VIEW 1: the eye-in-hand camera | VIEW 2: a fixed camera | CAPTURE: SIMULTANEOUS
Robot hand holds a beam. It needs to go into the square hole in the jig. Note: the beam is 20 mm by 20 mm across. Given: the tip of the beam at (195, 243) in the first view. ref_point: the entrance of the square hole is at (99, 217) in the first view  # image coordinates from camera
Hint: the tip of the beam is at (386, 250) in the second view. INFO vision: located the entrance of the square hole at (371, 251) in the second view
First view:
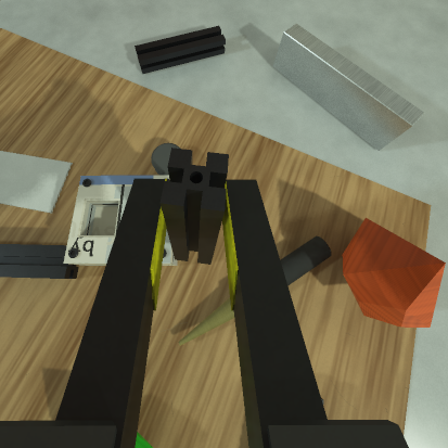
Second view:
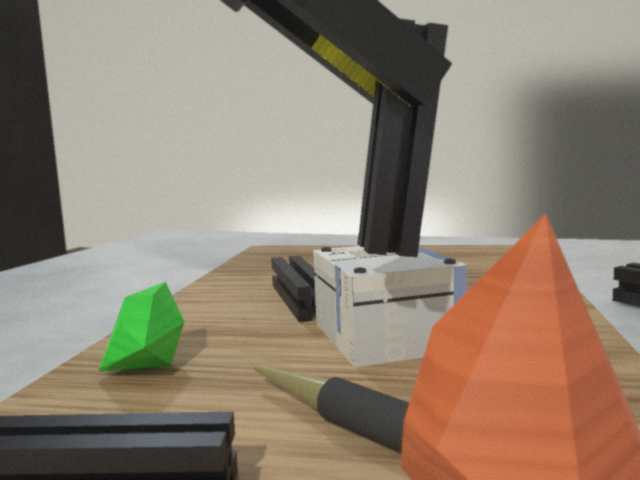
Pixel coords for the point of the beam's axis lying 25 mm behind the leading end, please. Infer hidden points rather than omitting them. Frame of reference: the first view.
(195, 230)

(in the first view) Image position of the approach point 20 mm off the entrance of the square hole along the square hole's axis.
(88, 210)

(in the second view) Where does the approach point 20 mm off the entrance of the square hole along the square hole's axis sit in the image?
(370, 213)

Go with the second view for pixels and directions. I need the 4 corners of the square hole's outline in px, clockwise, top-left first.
(345, 249), (383, 246), (399, 253), (358, 257)

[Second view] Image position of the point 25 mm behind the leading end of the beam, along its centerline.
(393, 188)

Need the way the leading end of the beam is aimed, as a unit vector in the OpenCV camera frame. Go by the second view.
[-0.10, 0.98, 0.17]

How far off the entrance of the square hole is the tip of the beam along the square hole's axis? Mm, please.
12.9 mm

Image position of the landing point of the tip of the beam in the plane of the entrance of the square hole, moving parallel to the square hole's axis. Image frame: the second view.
(386, 281)

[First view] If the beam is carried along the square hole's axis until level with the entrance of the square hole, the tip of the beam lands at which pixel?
(195, 245)

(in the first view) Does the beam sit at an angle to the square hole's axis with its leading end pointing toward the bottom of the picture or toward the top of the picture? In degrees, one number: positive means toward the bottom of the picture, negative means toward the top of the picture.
8

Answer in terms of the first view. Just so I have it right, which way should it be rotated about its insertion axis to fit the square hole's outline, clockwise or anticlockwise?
Anticlockwise

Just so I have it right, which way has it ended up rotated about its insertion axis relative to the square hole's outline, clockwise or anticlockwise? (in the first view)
Clockwise

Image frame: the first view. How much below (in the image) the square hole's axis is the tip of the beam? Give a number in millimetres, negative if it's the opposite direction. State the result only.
16.7

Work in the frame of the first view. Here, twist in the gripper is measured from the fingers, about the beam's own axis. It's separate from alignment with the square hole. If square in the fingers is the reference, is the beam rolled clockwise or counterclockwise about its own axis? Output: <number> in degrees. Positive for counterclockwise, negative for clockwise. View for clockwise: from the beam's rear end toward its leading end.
-7

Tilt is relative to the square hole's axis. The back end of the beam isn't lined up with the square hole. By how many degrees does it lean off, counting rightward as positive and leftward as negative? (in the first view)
+2°

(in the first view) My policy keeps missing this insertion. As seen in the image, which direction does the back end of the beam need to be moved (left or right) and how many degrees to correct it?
Left, 2 degrees

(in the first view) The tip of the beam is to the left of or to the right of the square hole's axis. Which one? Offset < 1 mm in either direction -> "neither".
right

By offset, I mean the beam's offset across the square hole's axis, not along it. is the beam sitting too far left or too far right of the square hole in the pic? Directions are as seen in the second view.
too far right

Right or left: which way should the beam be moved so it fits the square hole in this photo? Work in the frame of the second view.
left

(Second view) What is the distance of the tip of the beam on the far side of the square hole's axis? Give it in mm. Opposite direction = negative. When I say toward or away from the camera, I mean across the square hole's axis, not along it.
-63.8

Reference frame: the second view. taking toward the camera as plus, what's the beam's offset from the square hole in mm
+63.8 mm
